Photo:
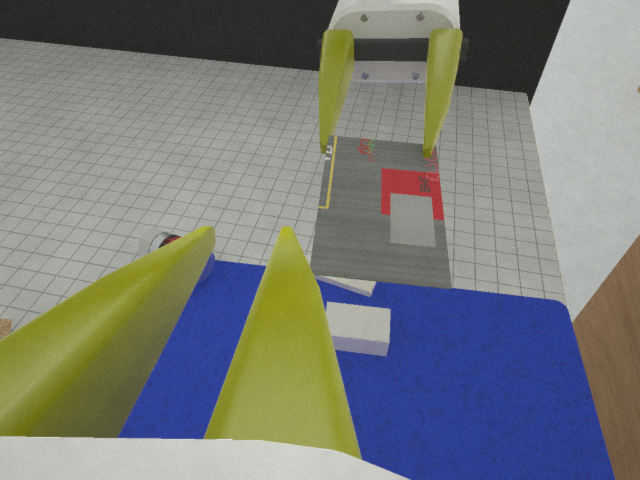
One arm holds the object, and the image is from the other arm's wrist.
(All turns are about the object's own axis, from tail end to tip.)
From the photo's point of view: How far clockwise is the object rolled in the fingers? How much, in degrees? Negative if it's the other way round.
8
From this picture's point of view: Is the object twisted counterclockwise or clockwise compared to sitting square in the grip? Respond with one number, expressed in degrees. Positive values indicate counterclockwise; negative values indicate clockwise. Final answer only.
-8
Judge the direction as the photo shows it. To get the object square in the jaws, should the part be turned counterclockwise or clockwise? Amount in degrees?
8° counterclockwise
